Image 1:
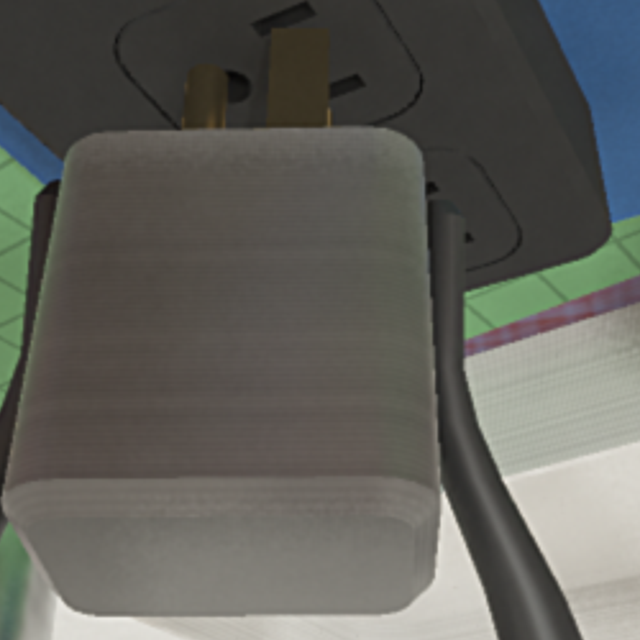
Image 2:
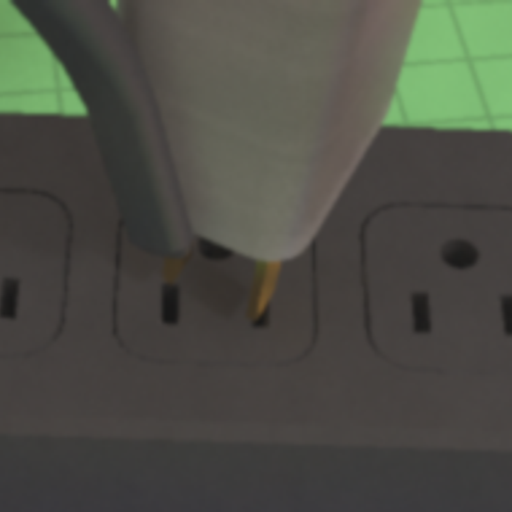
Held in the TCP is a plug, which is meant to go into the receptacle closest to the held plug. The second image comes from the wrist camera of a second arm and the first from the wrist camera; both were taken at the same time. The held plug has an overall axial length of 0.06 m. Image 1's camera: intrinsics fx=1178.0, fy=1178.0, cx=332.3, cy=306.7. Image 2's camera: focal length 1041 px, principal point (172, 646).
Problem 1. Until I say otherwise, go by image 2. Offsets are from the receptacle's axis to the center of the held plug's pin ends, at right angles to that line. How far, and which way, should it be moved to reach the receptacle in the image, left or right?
2.4 mm left
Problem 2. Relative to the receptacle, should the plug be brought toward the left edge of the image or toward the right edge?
It should be brought toward the left edge.
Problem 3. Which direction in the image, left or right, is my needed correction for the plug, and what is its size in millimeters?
Left, 2.4 mm
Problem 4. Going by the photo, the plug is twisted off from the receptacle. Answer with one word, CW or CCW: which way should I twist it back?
CCW
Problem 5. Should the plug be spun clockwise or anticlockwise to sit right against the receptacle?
anticlockwise
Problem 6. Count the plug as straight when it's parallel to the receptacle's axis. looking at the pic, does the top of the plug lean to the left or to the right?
right
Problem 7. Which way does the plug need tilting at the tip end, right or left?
Right
